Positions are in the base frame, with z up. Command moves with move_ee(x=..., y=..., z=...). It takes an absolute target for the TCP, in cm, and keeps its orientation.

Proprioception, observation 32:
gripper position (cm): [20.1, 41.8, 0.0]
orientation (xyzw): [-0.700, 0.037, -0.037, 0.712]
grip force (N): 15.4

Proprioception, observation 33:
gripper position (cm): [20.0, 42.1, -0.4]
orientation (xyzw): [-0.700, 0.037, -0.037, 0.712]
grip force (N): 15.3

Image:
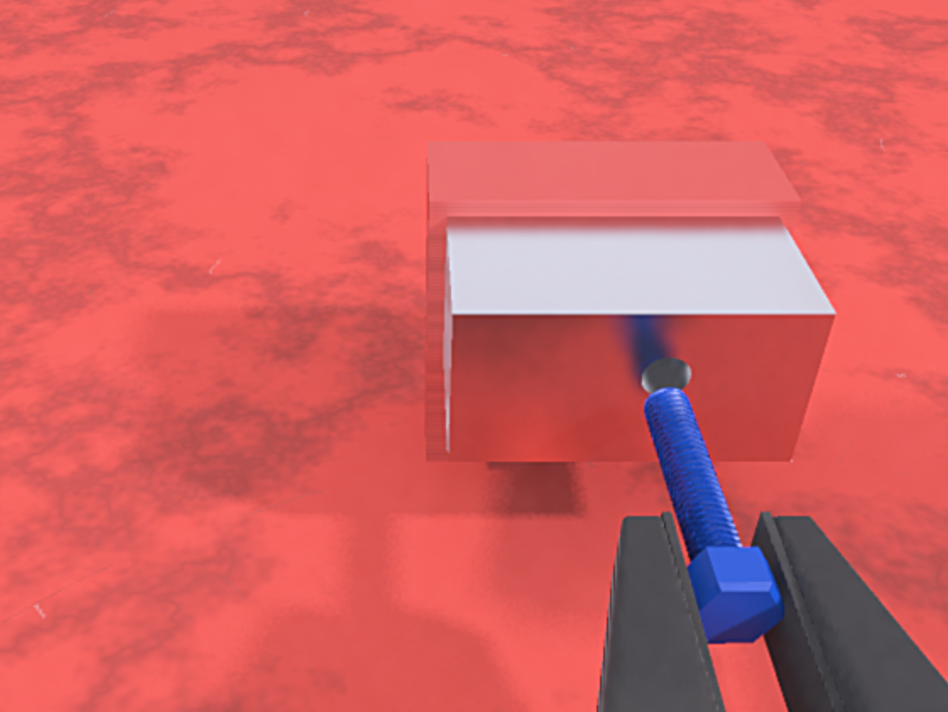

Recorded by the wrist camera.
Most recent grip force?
15.3 N
